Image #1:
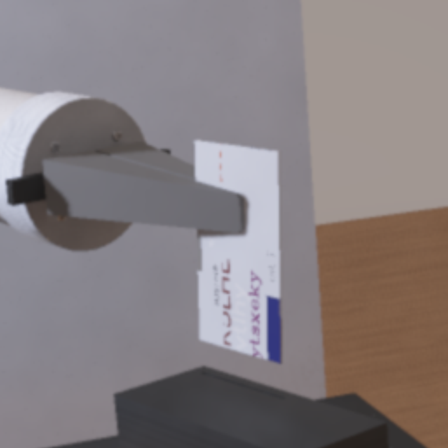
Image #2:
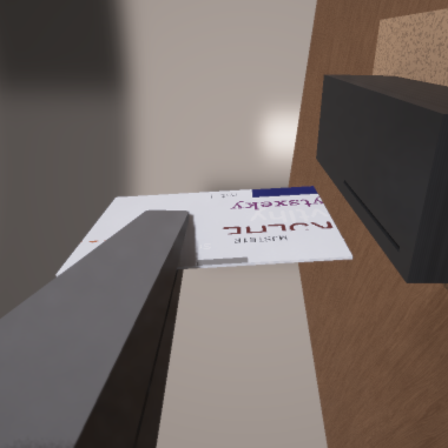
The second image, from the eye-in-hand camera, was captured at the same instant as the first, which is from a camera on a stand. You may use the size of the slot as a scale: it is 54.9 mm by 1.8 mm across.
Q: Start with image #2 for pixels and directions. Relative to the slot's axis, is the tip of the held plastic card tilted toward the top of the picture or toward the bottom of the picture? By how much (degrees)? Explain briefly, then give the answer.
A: Tip at [329, 215]
50 mm back along its center line: [191, 223]
If it were straight, that would be at [191, 215]
The difference has a component of 8.3 px toward the bottom of the picture
At about 2.8 px/mm, that's 8.3 / 2.8 = 3.0 mm
Its rear end leans asin(3.0 / 50) = 3° that way, so its tip points toward the top of the picture
So: 3° up
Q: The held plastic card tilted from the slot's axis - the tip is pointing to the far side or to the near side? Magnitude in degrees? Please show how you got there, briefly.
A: If it were straight, the held plastic card would be seen about 74° from end-on
It's seen about 76° from end-on
Its rear end leans 76 - 74 = 2° to the far side, so its tip points to the near side
So: 2° to the near side
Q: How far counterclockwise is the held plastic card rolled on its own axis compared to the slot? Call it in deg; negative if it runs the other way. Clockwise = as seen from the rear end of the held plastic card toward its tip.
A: 0
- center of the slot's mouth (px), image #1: [241, 384]
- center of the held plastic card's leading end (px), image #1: [239, 351]
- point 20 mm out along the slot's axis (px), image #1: [238, 339]
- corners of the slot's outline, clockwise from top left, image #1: [201, 373], [204, 372], [284, 397], [281, 398]
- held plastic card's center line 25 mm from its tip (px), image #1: [238, 293]
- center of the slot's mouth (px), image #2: [366, 208]
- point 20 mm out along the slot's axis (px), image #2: [312, 208]
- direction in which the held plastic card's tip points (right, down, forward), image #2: [1.00, -0.06, 0.01]
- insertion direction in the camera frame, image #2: [1.00, 0.01, 0.04]
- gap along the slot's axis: 13.8 mm
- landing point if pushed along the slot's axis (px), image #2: [367, 215]
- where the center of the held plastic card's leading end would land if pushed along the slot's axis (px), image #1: [242, 383]
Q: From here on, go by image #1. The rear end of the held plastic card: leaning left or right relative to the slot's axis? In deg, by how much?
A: 3° right
